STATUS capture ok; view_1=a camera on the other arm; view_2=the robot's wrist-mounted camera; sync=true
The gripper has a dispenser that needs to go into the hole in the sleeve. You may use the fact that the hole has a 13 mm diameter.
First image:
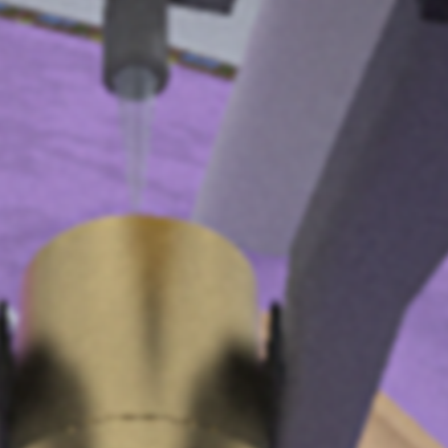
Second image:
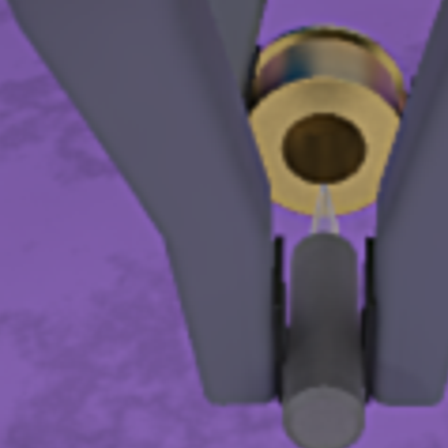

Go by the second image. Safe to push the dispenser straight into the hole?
Yes. It's lined up and straight, so guide it straight in.
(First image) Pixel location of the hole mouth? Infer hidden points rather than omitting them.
(138, 293)
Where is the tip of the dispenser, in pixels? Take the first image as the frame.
(135, 213)
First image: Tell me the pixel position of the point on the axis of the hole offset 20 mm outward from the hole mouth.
(138, 183)
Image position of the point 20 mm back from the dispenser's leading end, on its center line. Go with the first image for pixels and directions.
(135, 117)
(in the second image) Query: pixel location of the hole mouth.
(323, 149)
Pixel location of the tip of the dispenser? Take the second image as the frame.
(324, 187)
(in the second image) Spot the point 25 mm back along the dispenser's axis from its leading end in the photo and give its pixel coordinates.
(324, 247)
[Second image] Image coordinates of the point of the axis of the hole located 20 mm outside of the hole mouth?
(323, 188)
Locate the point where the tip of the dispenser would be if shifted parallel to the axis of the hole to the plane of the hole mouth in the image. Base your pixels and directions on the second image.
(324, 156)
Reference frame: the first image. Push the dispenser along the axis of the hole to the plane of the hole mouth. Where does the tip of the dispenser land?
(135, 301)
